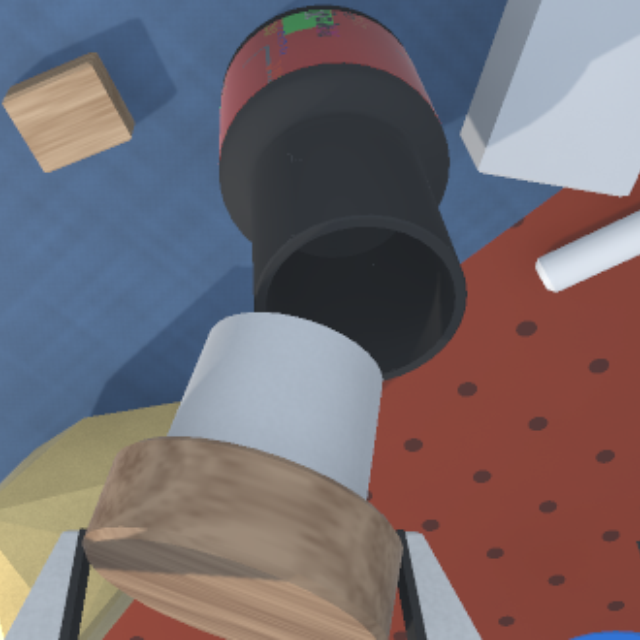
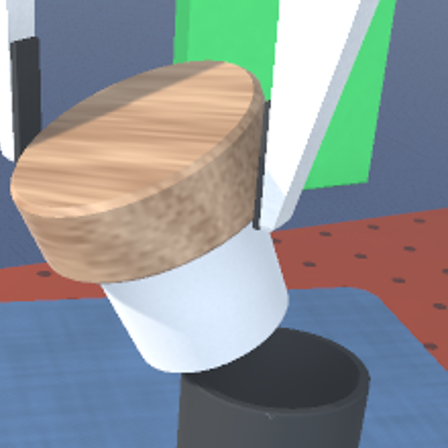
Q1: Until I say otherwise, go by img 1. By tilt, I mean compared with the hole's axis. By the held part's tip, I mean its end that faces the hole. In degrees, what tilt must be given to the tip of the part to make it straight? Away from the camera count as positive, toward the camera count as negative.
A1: +18°

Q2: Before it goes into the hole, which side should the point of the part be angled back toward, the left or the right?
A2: It should be angled back toward the left.

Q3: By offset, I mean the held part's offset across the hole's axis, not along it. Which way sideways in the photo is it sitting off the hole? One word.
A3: left

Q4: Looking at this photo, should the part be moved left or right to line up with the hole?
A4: It should be moved right.

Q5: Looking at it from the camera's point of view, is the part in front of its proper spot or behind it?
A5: behind

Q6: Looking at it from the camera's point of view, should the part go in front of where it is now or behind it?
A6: front

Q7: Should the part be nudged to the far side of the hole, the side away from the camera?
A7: No
